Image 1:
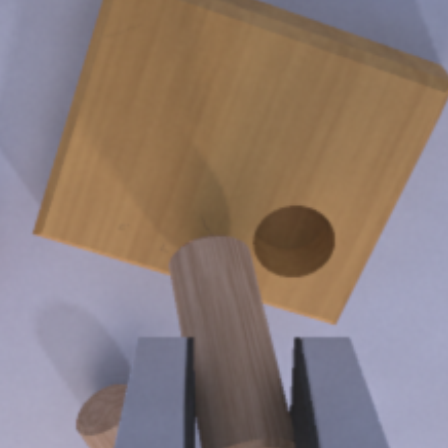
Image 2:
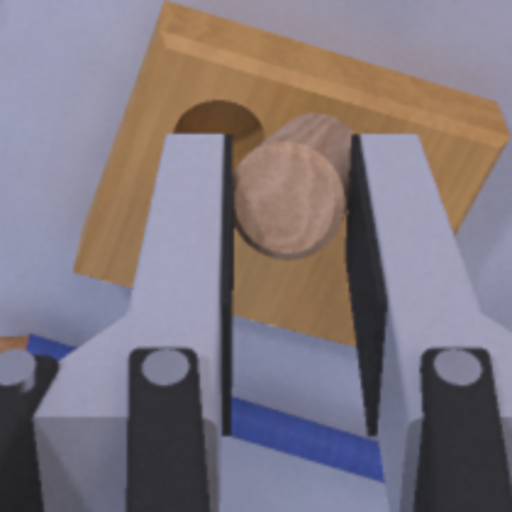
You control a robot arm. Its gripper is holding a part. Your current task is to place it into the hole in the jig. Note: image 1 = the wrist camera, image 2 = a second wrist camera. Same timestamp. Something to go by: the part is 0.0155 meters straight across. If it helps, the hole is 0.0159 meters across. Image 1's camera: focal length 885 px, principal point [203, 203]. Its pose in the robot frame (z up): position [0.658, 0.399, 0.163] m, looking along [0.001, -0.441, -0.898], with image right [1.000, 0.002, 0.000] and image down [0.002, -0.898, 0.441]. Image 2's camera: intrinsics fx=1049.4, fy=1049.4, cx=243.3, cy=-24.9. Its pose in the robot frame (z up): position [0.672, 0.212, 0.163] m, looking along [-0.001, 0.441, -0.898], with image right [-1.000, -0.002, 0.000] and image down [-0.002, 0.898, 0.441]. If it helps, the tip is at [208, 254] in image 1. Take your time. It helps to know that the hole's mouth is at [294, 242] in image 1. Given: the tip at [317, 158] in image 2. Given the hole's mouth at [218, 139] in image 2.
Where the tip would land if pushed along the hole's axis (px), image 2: [315, 140]
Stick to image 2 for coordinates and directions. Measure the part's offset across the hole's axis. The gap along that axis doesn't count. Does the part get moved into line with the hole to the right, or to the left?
left
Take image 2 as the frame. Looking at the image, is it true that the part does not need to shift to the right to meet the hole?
Yes
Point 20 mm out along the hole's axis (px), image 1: [304, 298]
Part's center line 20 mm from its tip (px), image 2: [303, 177]
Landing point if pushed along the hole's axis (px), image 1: [208, 241]
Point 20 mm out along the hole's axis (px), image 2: [216, 213]
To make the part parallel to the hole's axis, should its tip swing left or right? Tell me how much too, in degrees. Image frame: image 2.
9 deg left
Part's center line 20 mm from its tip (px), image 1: [228, 350]
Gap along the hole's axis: 5 mm
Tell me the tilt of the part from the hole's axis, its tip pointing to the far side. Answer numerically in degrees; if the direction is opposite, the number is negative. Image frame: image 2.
28
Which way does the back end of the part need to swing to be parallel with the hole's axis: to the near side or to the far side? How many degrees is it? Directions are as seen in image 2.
28 deg to the far side
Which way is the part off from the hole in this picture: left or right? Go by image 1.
left
